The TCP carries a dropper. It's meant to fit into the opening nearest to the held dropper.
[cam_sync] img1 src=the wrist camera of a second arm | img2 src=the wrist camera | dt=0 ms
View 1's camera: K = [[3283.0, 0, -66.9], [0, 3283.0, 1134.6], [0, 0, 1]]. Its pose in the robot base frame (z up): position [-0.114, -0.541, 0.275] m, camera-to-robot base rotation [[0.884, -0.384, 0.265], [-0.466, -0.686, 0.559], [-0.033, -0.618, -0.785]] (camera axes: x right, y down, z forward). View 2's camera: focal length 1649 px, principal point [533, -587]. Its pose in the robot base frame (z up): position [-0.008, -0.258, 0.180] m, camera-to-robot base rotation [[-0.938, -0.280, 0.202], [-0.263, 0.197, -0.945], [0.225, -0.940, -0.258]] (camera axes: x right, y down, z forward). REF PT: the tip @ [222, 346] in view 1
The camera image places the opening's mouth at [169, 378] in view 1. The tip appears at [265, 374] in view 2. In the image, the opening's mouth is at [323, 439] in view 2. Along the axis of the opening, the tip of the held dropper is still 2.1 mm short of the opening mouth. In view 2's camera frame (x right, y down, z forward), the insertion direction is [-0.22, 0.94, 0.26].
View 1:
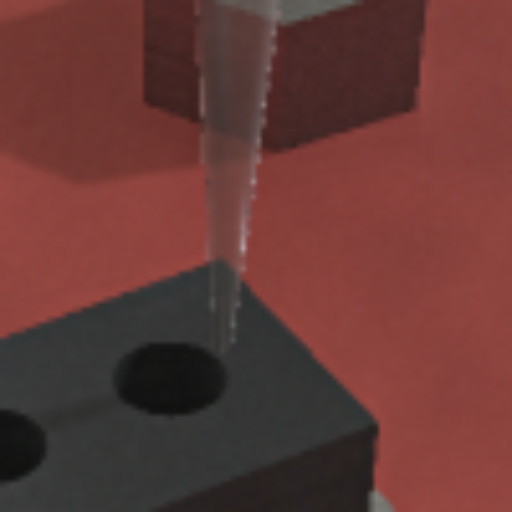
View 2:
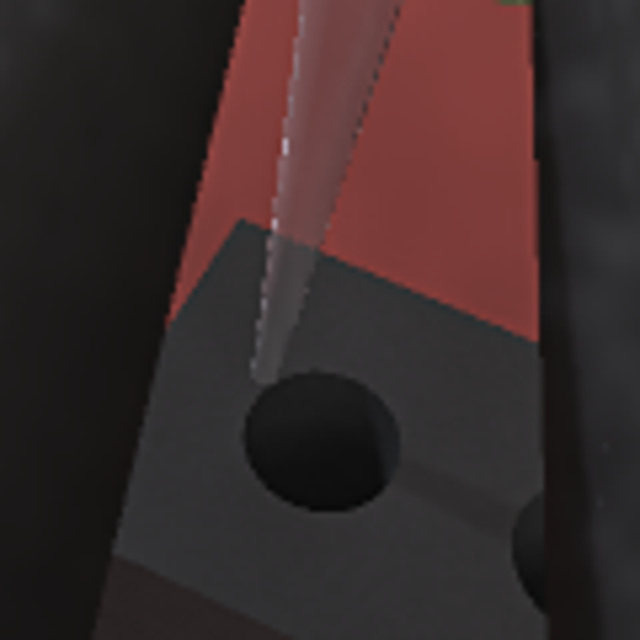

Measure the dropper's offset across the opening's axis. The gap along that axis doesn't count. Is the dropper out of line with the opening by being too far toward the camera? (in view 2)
No

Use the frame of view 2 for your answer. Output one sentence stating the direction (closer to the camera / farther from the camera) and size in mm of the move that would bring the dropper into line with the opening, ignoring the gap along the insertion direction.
Move it 1.7 mm closer to the camera.
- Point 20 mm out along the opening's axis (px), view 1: [175, 188]
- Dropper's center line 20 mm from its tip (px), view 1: [230, 154]
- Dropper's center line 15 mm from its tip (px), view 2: [308, 185]
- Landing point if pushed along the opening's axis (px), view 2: [259, 400]
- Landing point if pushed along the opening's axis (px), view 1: [221, 365]
